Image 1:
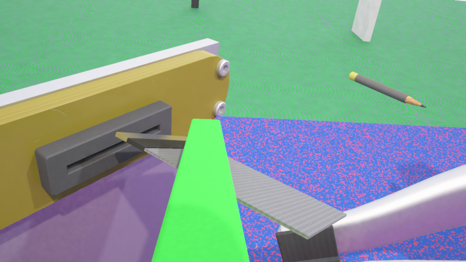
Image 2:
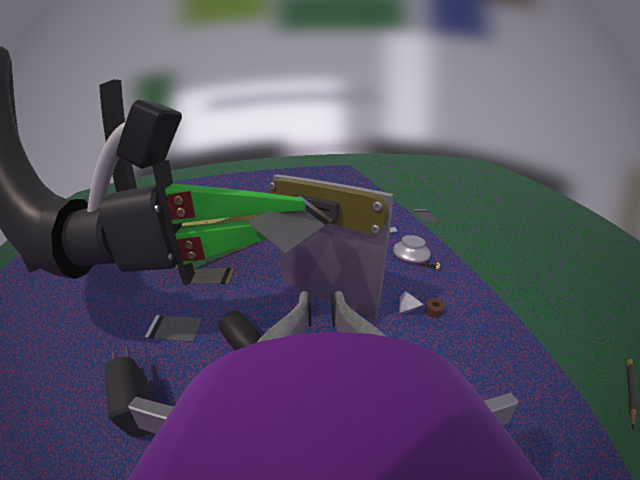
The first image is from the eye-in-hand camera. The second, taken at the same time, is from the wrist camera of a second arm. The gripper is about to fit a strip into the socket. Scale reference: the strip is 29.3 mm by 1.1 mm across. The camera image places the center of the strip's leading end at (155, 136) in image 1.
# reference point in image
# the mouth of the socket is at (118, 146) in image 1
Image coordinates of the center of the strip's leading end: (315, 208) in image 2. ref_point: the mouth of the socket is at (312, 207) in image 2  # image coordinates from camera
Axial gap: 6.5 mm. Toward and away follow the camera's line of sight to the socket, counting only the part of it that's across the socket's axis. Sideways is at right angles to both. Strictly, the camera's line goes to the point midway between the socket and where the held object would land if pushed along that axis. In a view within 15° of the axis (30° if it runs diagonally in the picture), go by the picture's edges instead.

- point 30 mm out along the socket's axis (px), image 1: (198, 198)
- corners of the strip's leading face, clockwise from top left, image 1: (116, 131), (187, 136), (186, 139), (115, 136)
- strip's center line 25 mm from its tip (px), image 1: (228, 173)
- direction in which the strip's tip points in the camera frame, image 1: [-0.80, -0.36, 0.47]
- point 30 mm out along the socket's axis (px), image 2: (285, 221)
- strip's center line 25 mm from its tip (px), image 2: (294, 220)
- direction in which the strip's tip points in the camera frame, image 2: [0.52, -0.42, 0.74]
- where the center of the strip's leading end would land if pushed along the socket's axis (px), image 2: (320, 205)
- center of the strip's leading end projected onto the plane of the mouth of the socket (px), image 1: (140, 127)
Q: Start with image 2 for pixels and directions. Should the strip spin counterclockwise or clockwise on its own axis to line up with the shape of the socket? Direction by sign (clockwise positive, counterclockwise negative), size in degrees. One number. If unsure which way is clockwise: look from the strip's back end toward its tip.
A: -26
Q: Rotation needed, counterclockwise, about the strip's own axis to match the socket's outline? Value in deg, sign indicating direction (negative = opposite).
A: 26
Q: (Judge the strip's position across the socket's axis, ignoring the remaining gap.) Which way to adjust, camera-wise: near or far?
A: Far.
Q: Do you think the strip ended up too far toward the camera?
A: Yes
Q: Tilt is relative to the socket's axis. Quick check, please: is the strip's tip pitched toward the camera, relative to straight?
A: No
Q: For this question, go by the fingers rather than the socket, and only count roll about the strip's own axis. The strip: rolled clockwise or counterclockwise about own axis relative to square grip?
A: clockwise
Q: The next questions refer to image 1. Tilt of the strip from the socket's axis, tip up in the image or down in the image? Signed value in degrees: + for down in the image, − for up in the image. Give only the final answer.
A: 3
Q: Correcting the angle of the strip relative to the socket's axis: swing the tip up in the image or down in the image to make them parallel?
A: up
